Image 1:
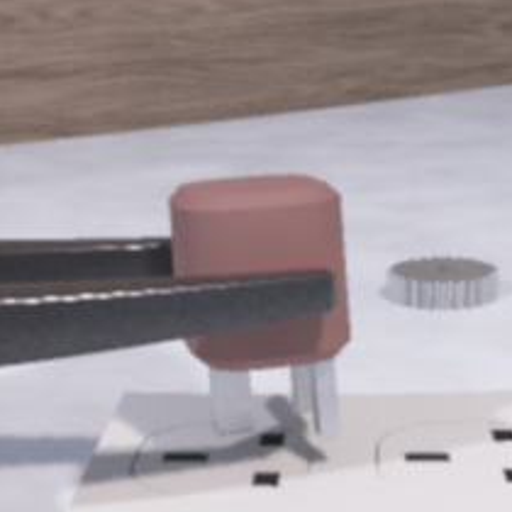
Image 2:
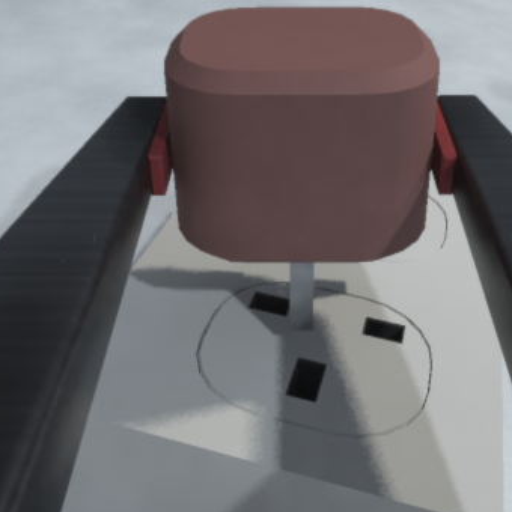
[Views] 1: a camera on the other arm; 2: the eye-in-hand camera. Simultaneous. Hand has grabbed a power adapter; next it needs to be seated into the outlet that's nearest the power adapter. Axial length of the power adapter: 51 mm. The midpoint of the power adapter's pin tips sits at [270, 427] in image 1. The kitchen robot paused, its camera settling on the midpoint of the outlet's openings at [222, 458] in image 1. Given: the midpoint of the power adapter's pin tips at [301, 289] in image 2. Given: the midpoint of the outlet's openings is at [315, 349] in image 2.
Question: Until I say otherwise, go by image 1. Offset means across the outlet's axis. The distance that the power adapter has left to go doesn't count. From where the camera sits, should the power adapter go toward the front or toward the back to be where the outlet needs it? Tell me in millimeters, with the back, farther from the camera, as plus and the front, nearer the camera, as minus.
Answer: -4.6 mm

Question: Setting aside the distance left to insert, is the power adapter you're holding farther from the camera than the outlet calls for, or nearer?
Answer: Farther

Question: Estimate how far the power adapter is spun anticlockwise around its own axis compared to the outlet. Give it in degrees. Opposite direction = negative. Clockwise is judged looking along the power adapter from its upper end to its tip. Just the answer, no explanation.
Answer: 14

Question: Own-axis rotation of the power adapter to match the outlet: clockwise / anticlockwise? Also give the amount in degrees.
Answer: Clockwise, 14°

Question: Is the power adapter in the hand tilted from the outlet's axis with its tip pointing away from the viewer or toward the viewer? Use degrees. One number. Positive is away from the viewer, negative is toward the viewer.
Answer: -5

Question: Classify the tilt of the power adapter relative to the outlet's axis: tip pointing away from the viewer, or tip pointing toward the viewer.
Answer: Toward
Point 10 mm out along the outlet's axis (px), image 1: [221, 412]
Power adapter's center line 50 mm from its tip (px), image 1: [251, 189]
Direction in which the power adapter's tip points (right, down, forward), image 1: [0.08, 0.99, -0.09]
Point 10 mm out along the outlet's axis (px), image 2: [321, 305]
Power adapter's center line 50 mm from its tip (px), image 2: [301, 41]
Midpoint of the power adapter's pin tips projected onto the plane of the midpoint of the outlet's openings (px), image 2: [298, 310]
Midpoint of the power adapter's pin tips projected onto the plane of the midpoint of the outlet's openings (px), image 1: [271, 448]

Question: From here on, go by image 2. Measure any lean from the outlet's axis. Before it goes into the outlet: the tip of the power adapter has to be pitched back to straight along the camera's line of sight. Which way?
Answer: Toward the lens
